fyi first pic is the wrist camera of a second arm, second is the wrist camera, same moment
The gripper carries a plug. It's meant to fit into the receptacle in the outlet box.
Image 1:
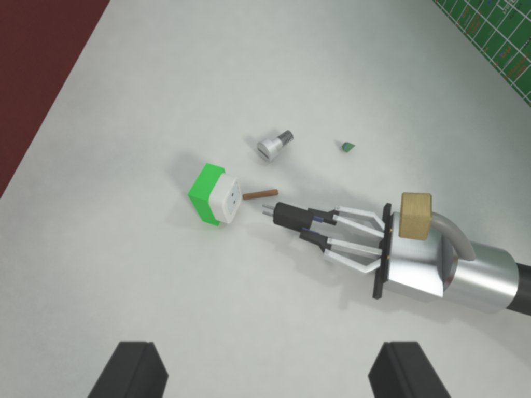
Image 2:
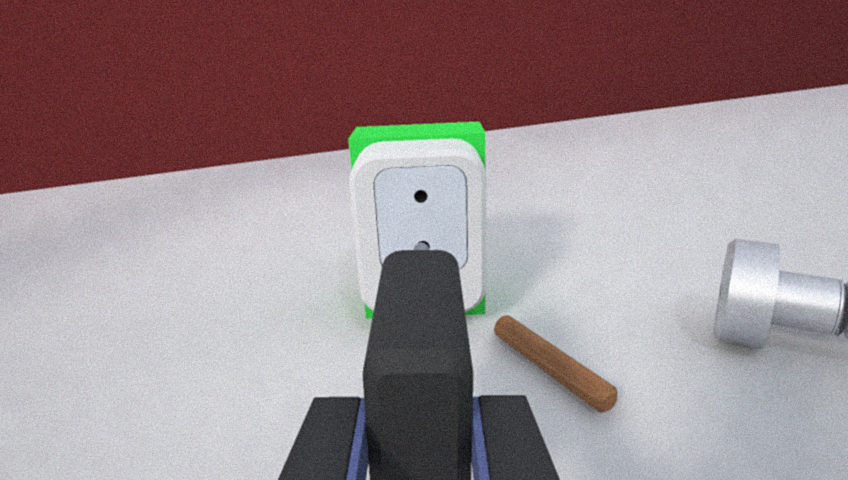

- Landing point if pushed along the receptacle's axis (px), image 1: (233, 199)
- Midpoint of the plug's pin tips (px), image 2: (421, 279)
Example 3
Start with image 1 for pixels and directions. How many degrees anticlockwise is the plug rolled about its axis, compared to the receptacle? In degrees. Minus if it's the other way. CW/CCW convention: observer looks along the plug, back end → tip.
-2
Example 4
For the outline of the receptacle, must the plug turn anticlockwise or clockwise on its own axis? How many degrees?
2° anticlockwise
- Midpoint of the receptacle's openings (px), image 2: (422, 222)
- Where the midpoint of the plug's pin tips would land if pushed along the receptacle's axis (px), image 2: (422, 229)
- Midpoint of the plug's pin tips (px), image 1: (262, 208)
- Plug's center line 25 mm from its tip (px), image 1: (281, 214)
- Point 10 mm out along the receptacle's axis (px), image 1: (240, 200)
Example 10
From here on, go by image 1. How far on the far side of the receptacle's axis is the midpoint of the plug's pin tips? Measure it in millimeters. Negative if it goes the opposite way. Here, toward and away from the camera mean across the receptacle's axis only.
+2.6
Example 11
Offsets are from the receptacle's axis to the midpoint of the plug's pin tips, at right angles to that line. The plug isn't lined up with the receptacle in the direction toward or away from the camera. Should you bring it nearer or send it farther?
Nearer
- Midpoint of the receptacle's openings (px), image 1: (233, 198)
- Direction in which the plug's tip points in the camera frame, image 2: [0.00, -0.37, 0.93]
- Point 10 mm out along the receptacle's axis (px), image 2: (421, 232)
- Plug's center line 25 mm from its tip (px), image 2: (421, 325)
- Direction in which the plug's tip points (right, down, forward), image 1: [-0.94, -0.29, 0.18]
